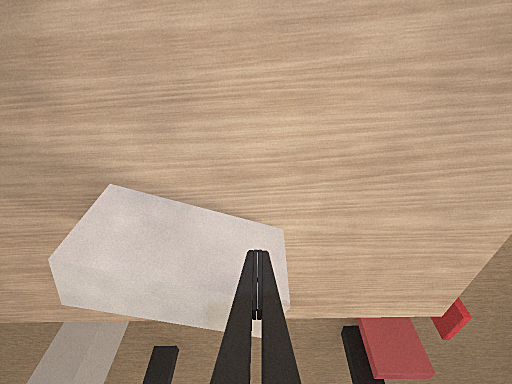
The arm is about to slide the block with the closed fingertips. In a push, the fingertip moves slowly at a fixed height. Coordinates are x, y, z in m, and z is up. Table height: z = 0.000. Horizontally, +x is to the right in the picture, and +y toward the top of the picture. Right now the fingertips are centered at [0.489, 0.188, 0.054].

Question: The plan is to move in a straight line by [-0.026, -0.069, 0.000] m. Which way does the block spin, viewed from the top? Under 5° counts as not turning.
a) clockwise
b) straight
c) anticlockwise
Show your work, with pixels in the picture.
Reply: The push goes from [257, 255] to [218, 317].
In the picture, it goes mostly down.
The center of mass is at [187, 261]. Projected to the push's height, it's at [177, 295].
The push's line passes right of the center of mass.
Pushing down, right of the center of mass, turns it clockwise.
Answer: a

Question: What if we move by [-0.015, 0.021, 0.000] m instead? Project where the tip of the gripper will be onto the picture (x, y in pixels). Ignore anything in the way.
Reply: [225, 225]

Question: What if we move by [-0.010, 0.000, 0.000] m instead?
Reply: [237, 254]
